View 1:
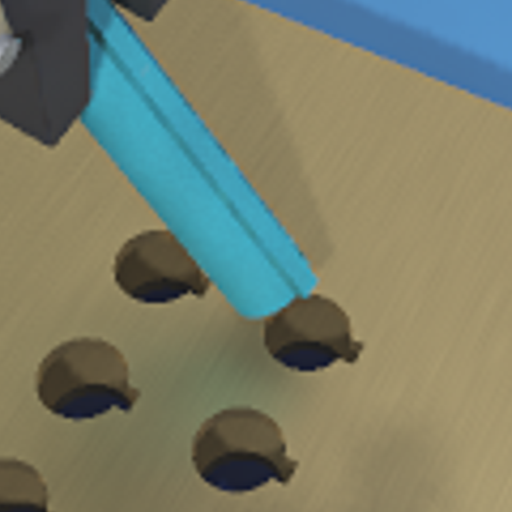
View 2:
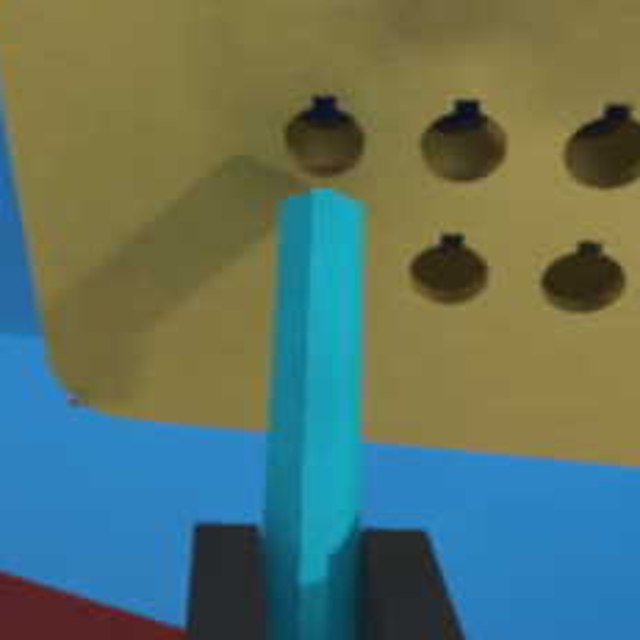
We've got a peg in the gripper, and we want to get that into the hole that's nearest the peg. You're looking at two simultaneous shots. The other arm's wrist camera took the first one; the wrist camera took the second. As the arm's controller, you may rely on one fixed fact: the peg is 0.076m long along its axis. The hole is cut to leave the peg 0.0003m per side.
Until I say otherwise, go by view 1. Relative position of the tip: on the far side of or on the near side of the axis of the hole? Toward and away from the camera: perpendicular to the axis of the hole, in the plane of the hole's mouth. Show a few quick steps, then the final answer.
View 1: tip at (271, 284), hole at (307, 331)
View 2: tip at (320, 207), hole at (323, 142)
Let g be the gap along the axis, d the offset away from view 1's camera, and s the offset to the right in view 1
s ≈ -6.1 mm
In view 1 it looks 7.7 mm out along the axis: 0.49 g + 0.87 d + 0.02 s = 7.7
In view 2 it looks 0.2 mm across the axis (right is positive): -0.88 d - 0.48 s = 0.2
Solving: g = 10.5 mm, d = 3.1 mm
=> far side
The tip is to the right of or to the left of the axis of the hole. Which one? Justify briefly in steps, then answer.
Tip at (271, 284), hole at (307, 331)
Gap along the axis ≈ 10.5 mm
Pushed straight in, it lands at (271, 315)
Its miss has a component of 36.2 px left
Scale that way ≈ 5.95 px/mm
Offset = 36.2 / 5.95 = 6.1 mm
=> left
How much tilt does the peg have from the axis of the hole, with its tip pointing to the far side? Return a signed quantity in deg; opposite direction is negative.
-16
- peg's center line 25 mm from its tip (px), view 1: (190, 181)
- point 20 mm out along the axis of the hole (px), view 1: (309, 269)
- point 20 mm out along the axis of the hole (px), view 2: (319, 208)
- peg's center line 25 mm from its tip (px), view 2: (316, 353)
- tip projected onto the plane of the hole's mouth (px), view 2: (322, 174)
